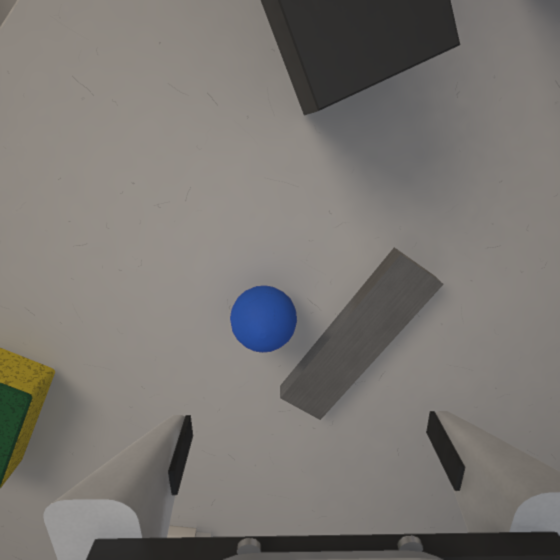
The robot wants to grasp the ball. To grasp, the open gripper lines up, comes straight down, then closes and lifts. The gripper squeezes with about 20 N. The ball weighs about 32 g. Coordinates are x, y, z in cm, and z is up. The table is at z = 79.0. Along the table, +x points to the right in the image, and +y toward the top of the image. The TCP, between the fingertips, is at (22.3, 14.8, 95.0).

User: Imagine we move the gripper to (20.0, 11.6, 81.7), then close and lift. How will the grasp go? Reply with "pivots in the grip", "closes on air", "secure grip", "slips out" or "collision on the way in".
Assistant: secure grip

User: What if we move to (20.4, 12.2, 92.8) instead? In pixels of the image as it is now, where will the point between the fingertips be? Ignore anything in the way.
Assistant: (259, 435)

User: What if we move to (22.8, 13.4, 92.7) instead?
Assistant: (318, 410)
